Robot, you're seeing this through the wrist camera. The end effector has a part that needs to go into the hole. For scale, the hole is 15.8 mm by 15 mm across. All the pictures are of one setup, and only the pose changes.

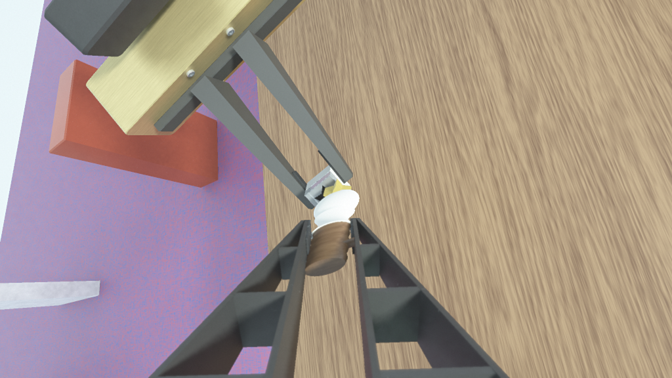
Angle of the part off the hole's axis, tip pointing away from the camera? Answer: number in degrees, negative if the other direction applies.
-5.8

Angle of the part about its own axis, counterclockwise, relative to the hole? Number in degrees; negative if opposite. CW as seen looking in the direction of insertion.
-15.8

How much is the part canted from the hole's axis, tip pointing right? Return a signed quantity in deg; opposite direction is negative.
5.3

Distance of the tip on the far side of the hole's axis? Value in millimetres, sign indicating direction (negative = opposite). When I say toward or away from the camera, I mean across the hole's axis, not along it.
-5.3

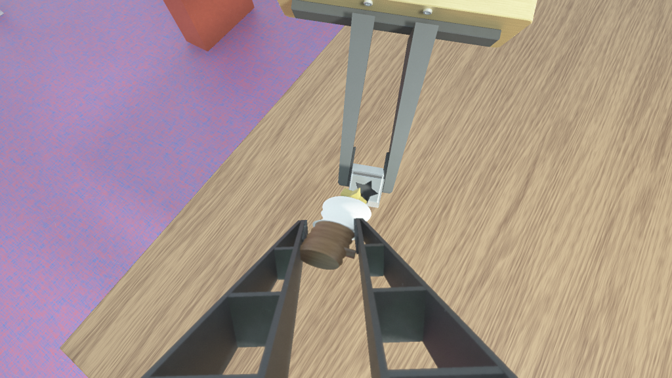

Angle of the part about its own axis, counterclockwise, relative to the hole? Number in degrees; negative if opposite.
-1.3

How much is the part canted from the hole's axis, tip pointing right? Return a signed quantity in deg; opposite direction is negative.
9.7

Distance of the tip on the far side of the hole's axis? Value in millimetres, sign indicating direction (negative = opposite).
-0.4

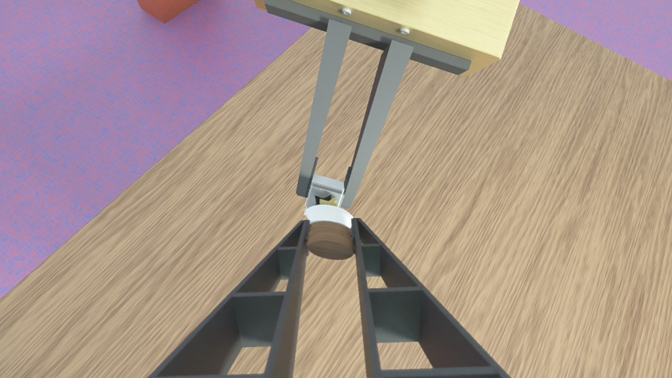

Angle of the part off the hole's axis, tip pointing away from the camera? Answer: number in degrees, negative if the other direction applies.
10.4

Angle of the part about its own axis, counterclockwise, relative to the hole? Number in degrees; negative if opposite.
5.9

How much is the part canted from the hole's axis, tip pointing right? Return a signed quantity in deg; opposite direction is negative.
-0.7

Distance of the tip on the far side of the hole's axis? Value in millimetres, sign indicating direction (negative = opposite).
0.9

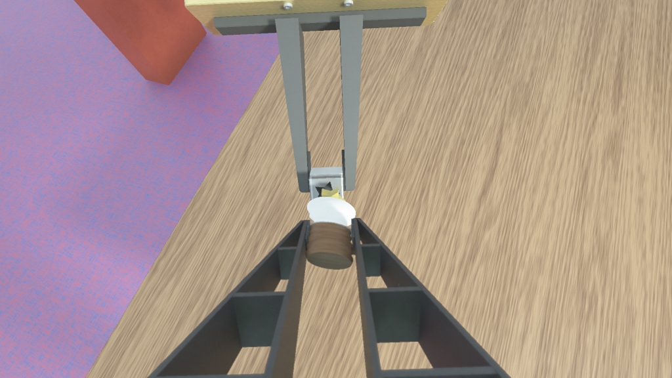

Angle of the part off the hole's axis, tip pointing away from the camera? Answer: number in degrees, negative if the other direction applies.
0.4

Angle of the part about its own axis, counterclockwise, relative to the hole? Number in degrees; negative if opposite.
-12.3

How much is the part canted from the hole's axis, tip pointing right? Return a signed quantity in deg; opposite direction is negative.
0.2

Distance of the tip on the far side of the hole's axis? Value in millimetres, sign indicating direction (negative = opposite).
-0.3
